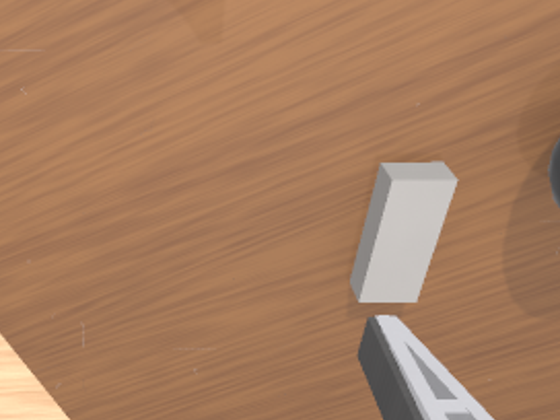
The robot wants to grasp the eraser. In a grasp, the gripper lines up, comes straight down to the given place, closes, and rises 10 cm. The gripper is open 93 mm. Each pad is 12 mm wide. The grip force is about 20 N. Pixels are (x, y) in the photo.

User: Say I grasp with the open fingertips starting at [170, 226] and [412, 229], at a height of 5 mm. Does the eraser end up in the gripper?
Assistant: No.
